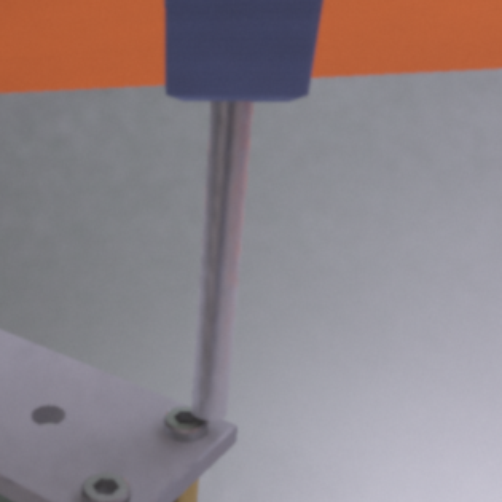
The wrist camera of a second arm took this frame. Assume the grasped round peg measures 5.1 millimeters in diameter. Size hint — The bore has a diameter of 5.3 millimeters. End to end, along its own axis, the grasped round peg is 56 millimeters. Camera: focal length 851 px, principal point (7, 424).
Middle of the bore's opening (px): (48, 415)
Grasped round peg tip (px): (209, 411)
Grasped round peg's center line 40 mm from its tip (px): (230, 126)
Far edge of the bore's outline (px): (49, 405)
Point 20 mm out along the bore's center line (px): (41, 300)
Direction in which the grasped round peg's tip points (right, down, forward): [0.05, 0.87, 0.50]
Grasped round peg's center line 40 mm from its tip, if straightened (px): (230, 138)
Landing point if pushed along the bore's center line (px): (207, 426)
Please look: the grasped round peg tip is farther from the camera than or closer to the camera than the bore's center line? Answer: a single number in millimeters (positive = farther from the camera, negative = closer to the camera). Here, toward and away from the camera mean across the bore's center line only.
-3
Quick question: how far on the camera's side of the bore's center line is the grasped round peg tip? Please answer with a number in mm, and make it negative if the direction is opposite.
3
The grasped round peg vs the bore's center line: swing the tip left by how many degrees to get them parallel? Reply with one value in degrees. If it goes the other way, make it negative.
-1
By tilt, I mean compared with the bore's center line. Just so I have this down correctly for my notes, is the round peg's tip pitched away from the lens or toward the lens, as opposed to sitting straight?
Toward
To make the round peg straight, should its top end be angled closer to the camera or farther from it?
It should be angled closer to the camera.
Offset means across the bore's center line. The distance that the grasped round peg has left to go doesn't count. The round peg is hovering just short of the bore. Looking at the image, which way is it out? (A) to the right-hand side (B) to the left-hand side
A
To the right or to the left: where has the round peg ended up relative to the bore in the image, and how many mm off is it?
To the right, 24 mm
